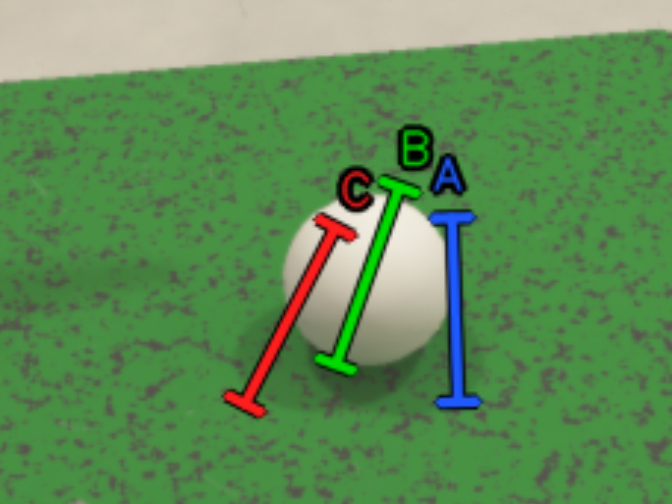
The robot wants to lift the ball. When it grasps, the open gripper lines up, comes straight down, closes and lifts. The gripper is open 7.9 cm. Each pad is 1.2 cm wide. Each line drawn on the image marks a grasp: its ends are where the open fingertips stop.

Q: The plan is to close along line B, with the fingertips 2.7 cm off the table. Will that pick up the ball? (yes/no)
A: yes
